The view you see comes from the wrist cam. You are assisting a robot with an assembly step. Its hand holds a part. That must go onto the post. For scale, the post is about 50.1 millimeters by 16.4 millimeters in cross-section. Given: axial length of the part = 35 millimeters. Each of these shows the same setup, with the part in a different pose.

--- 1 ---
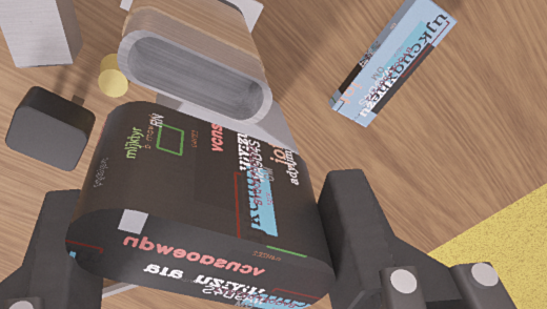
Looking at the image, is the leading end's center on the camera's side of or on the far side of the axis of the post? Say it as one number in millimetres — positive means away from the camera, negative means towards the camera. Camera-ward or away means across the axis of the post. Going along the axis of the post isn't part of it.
8.9
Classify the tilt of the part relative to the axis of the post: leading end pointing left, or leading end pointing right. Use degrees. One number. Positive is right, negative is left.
4
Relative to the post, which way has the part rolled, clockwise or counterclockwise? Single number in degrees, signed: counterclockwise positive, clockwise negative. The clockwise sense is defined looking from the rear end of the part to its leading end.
2
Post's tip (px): (198, 81)
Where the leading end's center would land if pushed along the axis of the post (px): (204, 108)
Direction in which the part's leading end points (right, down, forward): [-0.02, -0.72, 0.70]

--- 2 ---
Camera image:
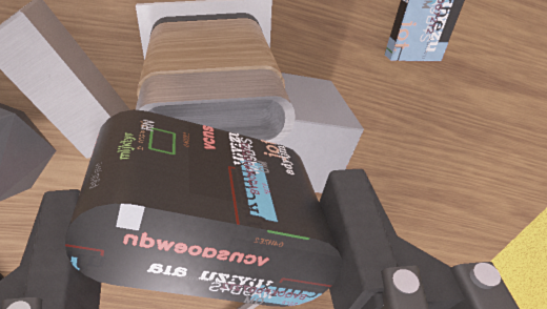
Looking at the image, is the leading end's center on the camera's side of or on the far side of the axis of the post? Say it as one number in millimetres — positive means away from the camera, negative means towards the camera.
0.0
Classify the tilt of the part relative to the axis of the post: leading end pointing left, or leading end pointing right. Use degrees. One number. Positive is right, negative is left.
-1
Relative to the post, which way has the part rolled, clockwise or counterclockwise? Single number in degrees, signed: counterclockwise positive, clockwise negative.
-20
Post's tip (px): (214, 124)
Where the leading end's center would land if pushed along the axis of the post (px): (203, 124)
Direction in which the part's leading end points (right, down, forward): [-0.08, -0.65, 0.76]

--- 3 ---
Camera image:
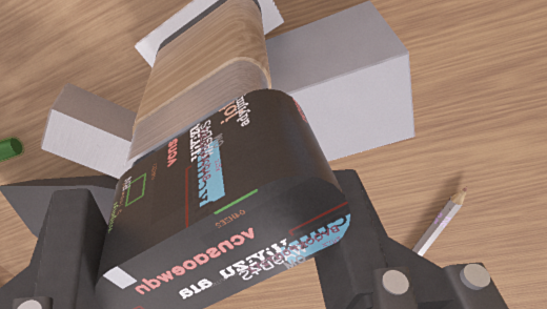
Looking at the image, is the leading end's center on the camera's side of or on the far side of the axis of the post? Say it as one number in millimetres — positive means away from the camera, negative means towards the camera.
-3.6
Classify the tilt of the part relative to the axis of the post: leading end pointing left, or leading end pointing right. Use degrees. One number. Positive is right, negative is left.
-5
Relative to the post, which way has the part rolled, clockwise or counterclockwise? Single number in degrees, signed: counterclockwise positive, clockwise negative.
-1
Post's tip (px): (193, 152)
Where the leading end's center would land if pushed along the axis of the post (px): (208, 143)
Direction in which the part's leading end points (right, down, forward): [-0.08, -0.65, 0.76]

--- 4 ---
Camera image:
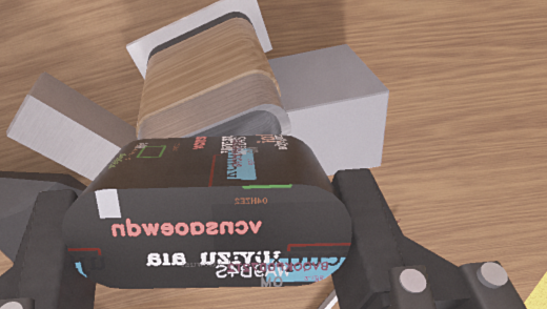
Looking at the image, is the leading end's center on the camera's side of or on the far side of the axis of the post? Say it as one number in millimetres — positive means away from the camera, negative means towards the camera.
-0.4
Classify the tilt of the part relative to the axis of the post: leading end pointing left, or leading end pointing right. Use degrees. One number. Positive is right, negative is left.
5
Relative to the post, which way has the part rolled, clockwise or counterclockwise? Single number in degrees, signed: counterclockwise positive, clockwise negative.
-21
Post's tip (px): (210, 151)
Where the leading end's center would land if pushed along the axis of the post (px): (211, 150)
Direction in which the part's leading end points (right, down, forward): [0.02, -0.43, 0.90]

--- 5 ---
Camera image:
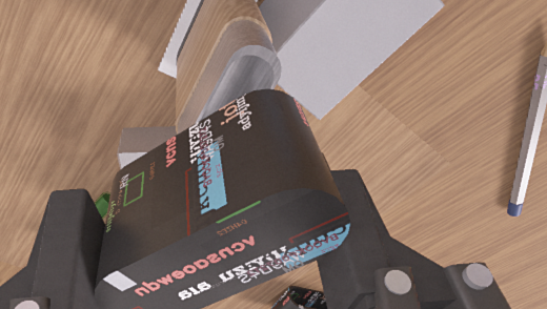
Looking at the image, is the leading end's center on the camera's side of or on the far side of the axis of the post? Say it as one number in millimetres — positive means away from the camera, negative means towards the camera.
-2.6
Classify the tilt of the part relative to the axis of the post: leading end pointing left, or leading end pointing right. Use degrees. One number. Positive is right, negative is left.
-1
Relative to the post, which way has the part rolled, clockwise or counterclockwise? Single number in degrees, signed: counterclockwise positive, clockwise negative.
-30
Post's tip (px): (225, 120)
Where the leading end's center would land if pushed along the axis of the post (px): (201, 115)
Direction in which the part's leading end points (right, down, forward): [-0.09, -0.70, 0.71]

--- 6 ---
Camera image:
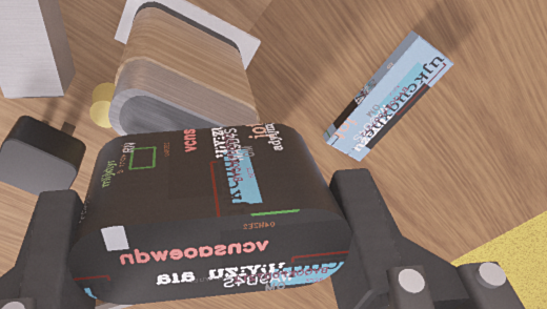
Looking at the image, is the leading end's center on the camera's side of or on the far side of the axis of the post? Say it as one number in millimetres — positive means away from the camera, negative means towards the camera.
-1.0
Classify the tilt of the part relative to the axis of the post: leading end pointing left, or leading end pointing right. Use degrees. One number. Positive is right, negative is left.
-1
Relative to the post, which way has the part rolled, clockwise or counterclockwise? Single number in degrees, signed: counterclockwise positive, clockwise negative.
29
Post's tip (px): (191, 138)
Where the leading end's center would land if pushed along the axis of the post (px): (201, 134)
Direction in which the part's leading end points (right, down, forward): [-0.10, -0.62, 0.78]
